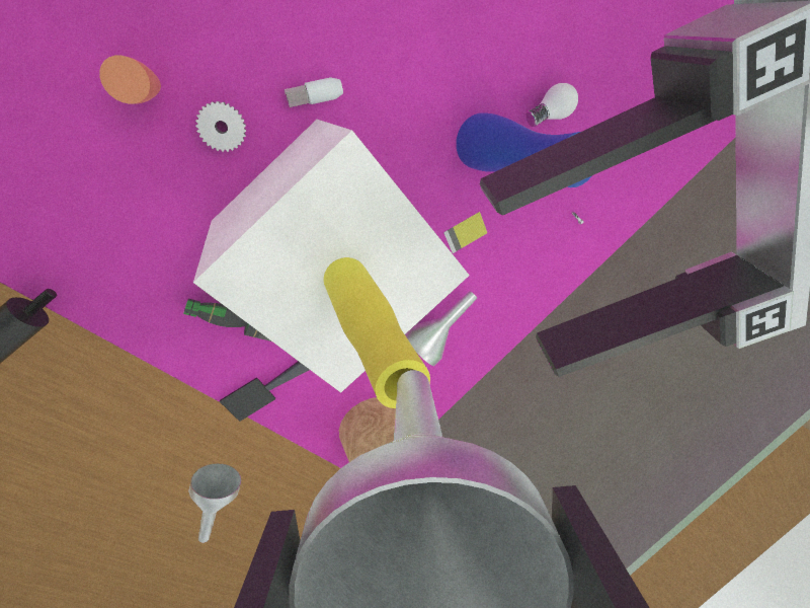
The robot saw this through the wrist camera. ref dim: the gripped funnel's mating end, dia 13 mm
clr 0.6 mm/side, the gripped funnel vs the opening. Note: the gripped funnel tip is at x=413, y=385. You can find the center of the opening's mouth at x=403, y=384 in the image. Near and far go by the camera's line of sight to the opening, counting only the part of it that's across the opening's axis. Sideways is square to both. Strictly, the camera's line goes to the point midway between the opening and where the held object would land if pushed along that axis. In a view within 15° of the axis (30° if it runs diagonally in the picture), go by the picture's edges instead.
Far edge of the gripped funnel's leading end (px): x=419, y=398
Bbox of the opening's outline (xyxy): [384, 368, 421, 401]
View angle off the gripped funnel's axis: 26°
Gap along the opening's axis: 12.9 mm
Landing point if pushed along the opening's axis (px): x=401, y=363
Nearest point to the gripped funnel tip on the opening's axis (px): x=415, y=407
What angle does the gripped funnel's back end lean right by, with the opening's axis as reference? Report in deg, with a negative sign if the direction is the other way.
-11
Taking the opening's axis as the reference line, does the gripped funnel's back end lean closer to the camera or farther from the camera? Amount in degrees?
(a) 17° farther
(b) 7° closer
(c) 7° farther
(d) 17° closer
d
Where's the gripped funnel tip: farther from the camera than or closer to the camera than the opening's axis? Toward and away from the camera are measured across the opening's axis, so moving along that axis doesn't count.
Closer
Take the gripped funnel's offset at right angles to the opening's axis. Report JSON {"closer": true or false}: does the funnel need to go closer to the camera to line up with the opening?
{"closer": false}
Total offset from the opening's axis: 9.2 mm
